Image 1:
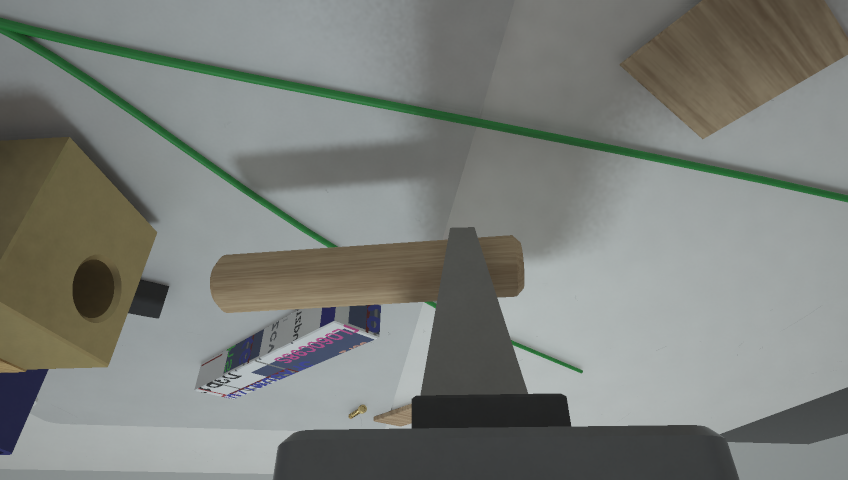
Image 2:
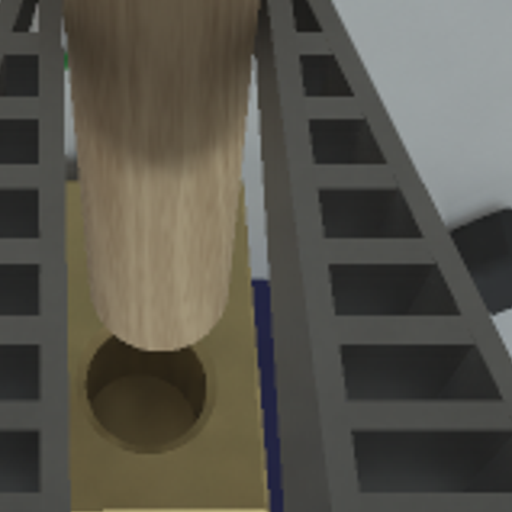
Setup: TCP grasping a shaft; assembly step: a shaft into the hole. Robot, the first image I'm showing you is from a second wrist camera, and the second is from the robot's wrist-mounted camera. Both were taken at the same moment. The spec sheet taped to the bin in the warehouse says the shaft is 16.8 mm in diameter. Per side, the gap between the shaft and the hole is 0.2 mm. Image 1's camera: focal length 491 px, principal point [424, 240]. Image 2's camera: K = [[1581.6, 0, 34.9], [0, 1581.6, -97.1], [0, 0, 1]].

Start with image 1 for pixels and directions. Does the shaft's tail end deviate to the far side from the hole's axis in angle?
no
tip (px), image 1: [221, 284]
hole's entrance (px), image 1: [98, 288]
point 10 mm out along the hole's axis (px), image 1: [131, 287]
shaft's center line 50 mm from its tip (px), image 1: [392, 273]
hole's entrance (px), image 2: [146, 382]
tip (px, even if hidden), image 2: [158, 288]
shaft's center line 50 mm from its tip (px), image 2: [159, 101]
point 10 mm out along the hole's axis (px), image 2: [149, 359]
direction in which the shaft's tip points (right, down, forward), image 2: [0.06, 0.56, 0.83]
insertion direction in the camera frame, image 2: [0.02, 0.56, 0.83]
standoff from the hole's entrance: 37.0 mm
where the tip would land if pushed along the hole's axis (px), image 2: [147, 382]
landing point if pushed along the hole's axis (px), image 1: [98, 288]
